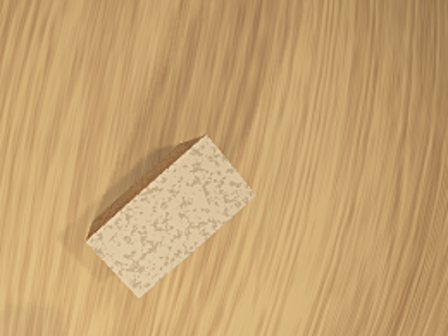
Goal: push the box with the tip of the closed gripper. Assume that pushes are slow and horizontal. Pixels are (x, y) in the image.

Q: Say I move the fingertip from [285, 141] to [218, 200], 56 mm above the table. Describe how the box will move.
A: It slides, and turns clockwise by about 10° (seen from above).
